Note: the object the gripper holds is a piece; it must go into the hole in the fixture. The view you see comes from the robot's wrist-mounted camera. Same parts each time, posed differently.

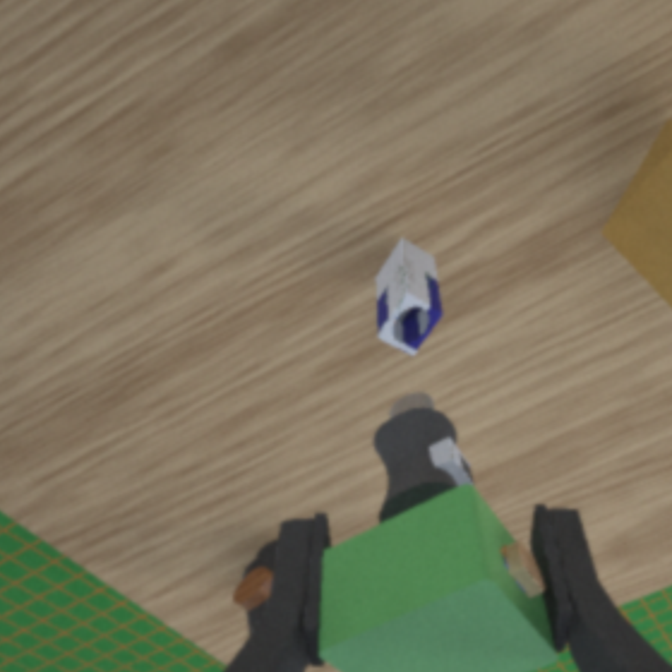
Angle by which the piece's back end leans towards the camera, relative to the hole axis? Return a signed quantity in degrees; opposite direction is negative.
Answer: -1

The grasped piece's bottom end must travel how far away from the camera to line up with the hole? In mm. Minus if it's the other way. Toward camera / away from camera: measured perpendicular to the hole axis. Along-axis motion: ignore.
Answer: -3.3

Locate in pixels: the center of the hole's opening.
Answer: (410, 325)

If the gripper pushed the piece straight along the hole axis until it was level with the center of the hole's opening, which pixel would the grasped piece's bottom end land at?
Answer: (405, 338)

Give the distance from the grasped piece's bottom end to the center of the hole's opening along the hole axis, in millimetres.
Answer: 27.6

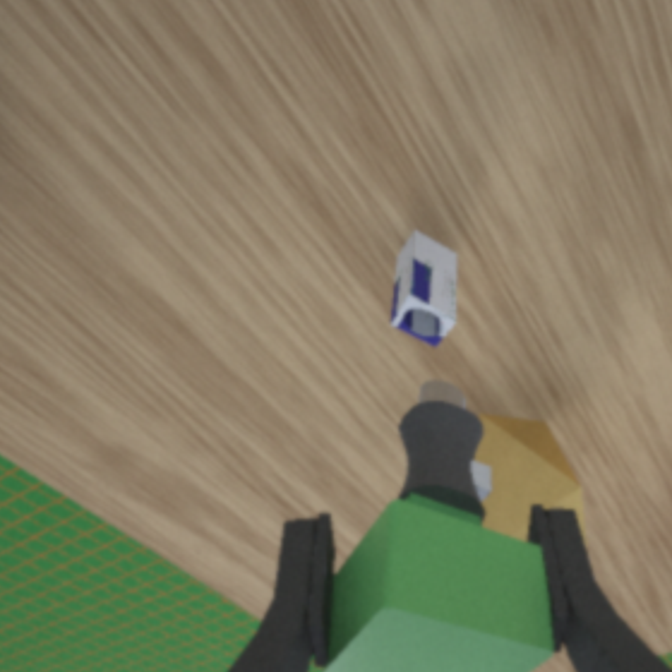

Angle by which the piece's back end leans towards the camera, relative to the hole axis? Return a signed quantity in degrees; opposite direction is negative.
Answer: 0

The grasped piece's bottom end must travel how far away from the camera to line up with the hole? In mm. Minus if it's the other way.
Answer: 9.5

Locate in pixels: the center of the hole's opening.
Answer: (423, 323)

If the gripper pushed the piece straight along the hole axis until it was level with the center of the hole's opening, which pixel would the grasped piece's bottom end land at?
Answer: (445, 292)

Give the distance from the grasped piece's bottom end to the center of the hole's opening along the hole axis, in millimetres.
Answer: 35.7

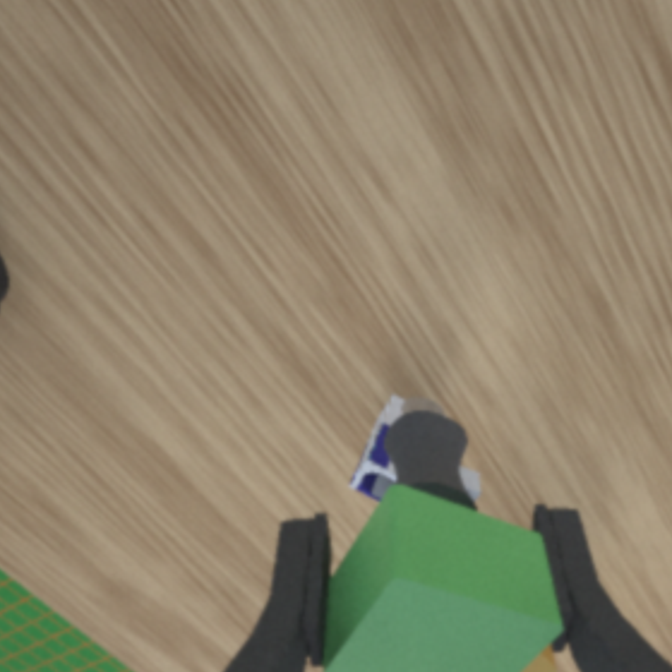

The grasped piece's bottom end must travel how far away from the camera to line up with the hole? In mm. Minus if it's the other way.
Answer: 29.5

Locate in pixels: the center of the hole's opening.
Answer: (381, 487)

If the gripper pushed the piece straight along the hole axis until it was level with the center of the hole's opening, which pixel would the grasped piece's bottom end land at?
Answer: (428, 397)

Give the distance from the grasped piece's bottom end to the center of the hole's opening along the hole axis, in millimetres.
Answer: 5.5

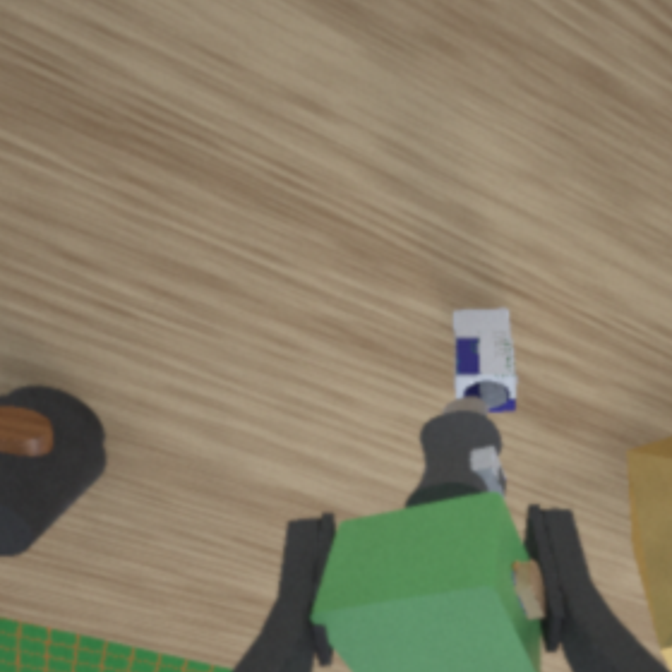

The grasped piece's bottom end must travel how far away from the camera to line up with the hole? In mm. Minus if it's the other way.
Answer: 2.7

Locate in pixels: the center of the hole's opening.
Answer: (486, 395)

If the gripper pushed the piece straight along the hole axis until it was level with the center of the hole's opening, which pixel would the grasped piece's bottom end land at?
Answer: (464, 386)

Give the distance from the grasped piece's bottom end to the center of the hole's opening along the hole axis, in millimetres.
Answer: 8.7

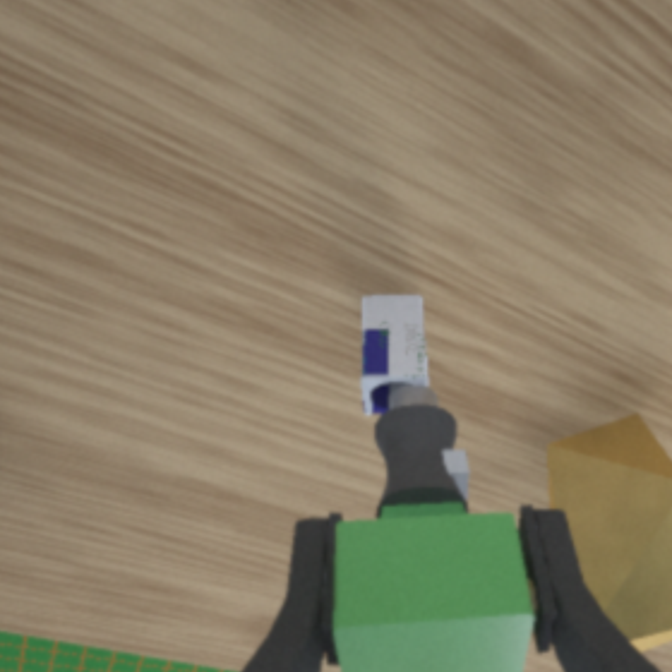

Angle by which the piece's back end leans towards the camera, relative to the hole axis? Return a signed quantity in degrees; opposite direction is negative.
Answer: -1

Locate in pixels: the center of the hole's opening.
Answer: (395, 396)

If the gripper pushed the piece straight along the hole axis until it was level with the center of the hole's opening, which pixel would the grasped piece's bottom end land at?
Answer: (413, 395)

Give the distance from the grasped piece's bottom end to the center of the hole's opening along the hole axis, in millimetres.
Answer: 0.3

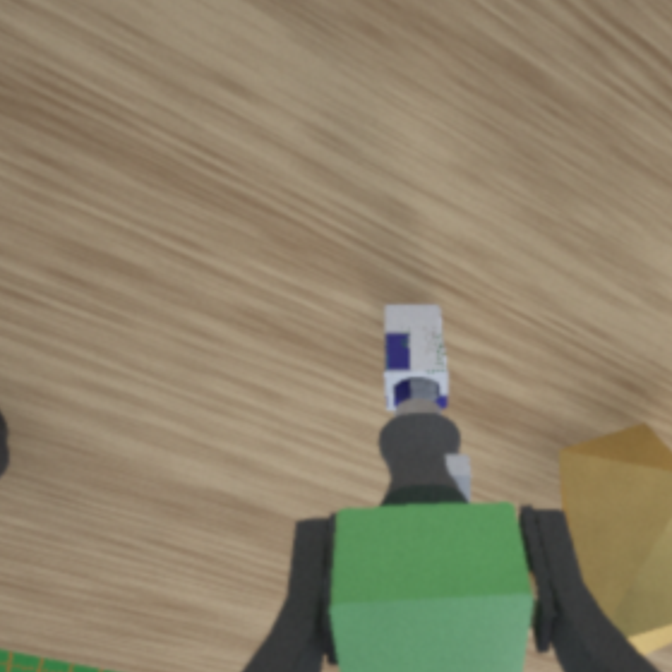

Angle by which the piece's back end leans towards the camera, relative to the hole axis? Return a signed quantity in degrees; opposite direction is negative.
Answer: 0

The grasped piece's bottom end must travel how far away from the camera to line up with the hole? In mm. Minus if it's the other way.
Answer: 0.0

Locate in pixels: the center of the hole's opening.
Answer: (416, 391)

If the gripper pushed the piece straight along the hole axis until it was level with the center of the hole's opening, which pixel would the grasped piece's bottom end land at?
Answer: (416, 391)

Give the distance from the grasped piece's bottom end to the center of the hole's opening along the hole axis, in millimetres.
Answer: 7.3

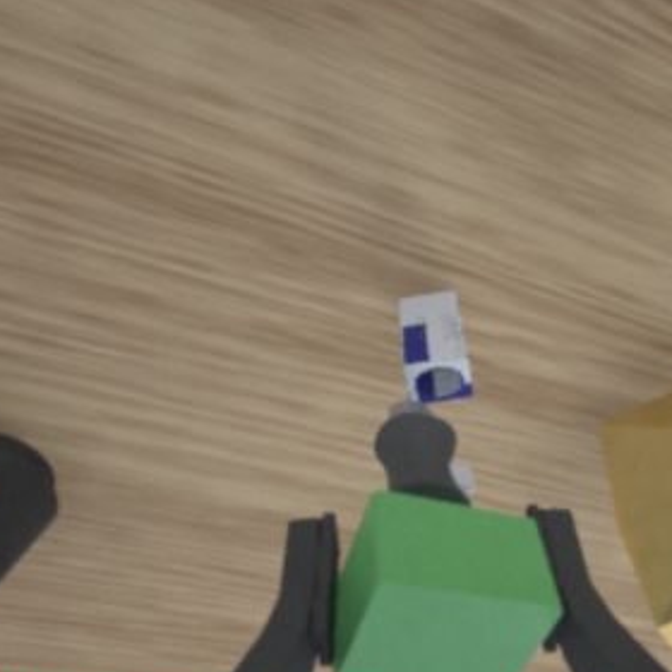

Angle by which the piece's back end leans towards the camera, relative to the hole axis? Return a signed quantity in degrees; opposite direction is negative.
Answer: 0

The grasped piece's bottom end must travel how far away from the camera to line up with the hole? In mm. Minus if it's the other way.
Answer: -5.0

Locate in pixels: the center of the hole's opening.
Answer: (439, 382)

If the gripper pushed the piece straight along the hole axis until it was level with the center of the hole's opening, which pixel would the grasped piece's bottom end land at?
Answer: (410, 405)

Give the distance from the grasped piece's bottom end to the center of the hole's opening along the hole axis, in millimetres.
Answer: 3.0

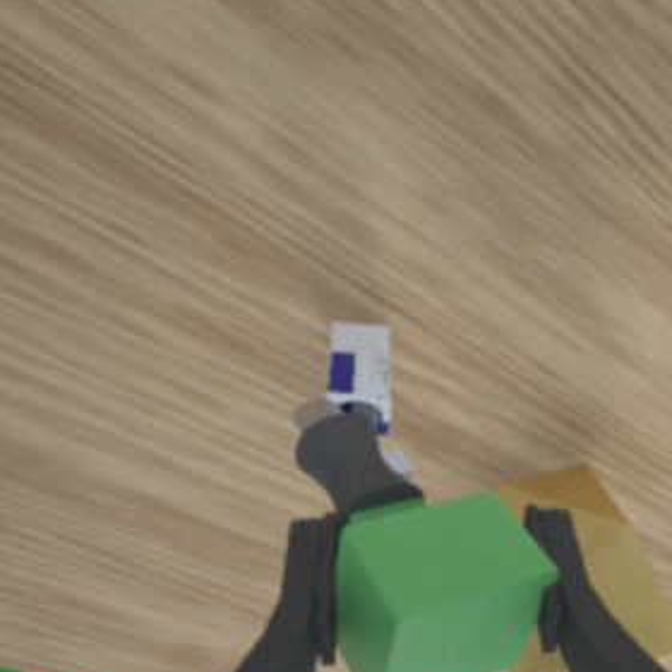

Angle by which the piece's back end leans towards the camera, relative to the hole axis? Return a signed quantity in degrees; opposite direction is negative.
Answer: -1

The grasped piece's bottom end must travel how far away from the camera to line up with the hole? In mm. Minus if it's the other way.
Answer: 3.6

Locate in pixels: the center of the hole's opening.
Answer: (357, 415)

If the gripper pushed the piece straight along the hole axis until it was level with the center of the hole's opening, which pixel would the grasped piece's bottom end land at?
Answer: (316, 397)

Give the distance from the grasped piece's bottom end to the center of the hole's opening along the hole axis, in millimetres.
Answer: 5.0
